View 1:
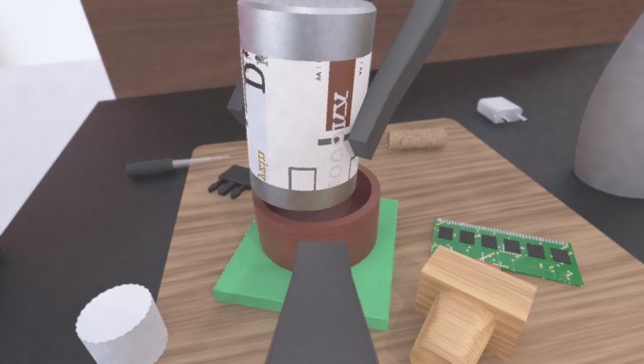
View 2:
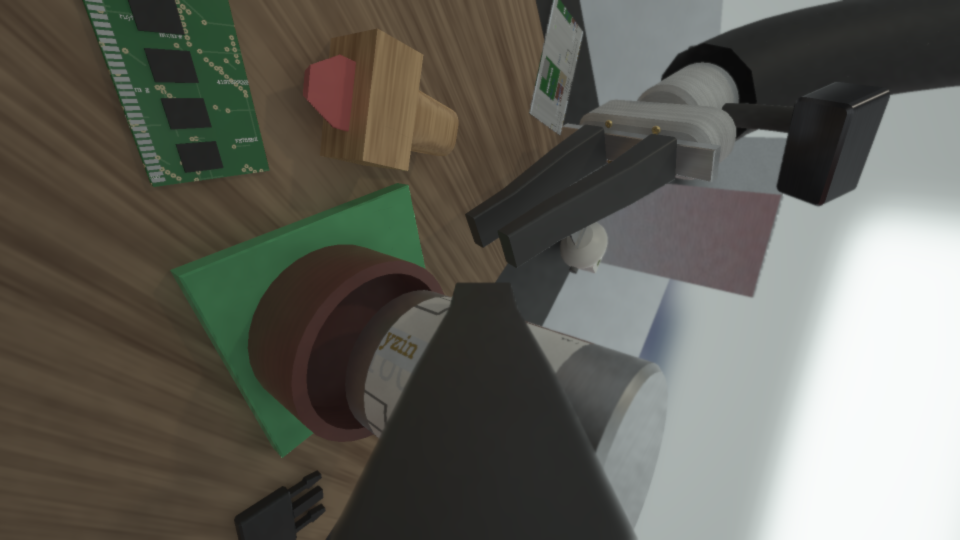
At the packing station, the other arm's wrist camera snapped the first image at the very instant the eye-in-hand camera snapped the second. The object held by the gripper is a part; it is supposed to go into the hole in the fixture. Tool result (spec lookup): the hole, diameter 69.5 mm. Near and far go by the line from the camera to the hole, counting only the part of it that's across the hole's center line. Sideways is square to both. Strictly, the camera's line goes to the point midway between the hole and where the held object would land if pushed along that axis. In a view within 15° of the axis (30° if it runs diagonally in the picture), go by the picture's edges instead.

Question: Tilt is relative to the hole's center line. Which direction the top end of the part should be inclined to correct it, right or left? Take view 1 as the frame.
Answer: It should be inclined to the left.
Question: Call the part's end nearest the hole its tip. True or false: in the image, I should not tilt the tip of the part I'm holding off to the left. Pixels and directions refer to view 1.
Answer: True
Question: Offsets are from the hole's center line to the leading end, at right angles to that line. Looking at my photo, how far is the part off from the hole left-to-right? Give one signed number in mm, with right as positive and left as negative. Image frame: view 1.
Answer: -7.6 mm
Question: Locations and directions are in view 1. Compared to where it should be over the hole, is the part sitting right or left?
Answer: left
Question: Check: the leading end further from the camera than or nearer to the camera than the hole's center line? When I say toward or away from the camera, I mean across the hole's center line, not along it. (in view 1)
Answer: Nearer
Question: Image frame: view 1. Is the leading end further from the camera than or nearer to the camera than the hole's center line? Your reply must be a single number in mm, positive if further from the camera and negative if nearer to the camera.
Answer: -4.3
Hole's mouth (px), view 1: (316, 186)
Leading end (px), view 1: (303, 181)
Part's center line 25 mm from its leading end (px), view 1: (304, 144)
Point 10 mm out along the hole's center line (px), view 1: (315, 173)
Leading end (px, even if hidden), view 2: (408, 359)
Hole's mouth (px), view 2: (384, 351)
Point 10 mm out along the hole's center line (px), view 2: (399, 359)
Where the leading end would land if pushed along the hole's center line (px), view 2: (398, 353)
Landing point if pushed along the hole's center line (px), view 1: (304, 191)
